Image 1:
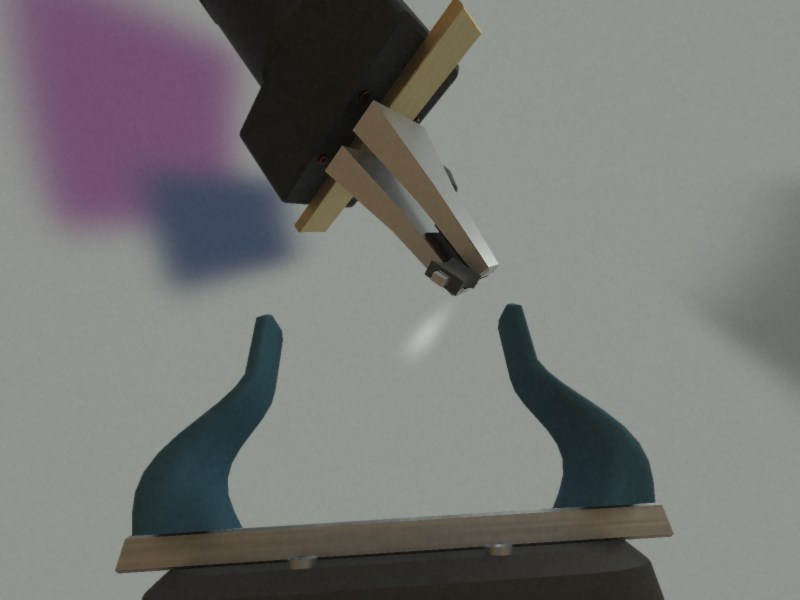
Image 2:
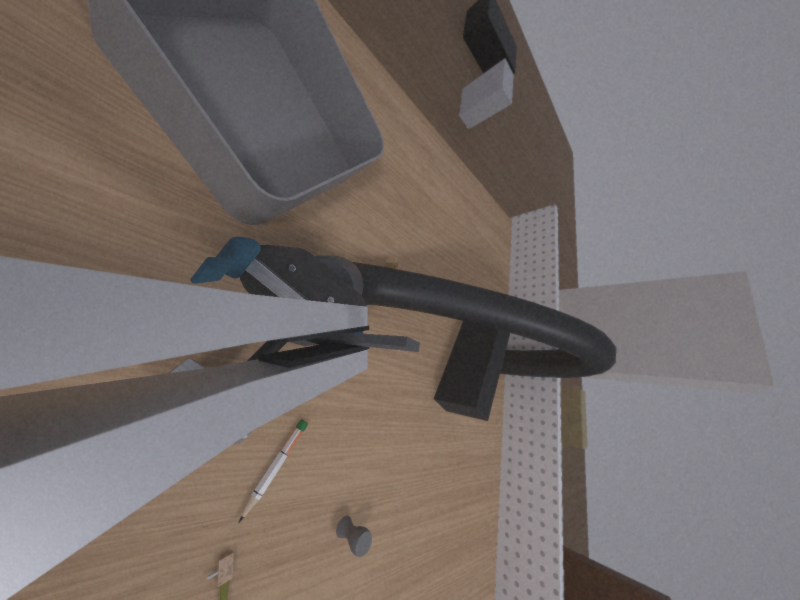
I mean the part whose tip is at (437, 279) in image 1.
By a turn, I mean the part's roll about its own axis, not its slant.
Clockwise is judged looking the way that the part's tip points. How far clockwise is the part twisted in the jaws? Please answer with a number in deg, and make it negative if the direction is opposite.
21
